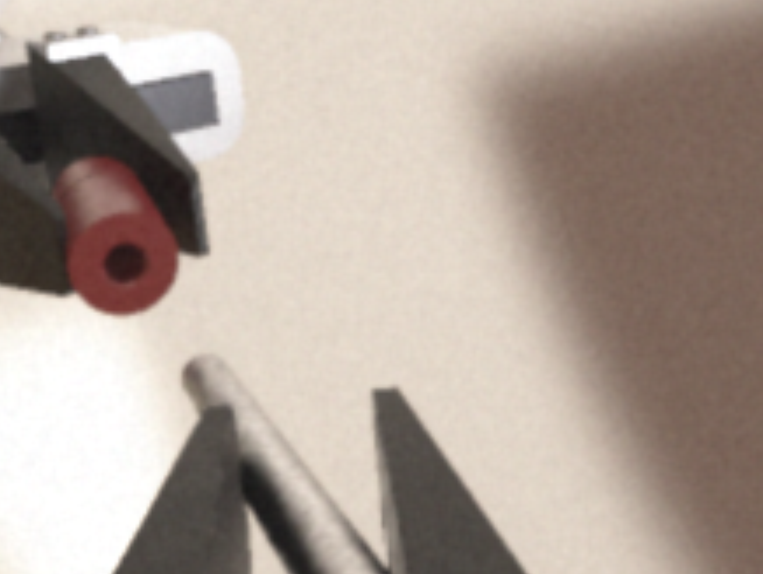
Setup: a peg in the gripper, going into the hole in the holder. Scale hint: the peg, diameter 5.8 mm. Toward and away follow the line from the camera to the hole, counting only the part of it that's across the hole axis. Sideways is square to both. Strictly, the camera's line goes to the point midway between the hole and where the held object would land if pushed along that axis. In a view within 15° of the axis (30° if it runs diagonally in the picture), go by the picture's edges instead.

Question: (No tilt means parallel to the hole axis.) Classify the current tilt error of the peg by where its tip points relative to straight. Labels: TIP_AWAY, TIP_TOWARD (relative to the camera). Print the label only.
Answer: TIP_AWAY
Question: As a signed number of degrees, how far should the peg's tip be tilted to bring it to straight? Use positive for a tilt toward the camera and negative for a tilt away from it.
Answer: +9°
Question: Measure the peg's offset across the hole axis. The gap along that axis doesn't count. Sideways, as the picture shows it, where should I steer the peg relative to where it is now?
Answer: Further left
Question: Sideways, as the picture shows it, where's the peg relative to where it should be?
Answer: Too far right
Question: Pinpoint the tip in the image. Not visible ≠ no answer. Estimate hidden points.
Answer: (204, 376)
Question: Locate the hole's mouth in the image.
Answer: (125, 264)
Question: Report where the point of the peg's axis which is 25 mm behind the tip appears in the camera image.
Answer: (251, 447)
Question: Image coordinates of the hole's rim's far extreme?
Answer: (133, 282)
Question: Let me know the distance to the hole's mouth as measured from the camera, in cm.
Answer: 16.5 cm
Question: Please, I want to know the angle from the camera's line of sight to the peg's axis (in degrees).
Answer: 18
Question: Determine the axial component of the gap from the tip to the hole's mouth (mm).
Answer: 45.3
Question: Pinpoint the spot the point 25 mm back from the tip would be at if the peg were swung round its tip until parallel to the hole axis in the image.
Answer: (260, 486)
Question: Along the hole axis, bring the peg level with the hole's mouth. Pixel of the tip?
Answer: (144, 256)
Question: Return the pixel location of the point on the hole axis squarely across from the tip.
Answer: (179, 387)
